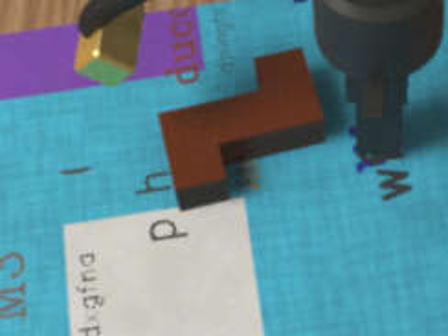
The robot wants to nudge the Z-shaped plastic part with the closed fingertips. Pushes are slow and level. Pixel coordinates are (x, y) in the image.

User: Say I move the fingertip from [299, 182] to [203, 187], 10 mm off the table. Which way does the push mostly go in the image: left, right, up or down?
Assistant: left

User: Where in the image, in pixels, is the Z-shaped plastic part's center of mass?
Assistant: [242, 128]

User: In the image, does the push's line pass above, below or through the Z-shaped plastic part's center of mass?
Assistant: Below it

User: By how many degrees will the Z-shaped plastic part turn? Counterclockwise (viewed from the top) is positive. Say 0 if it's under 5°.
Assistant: -22
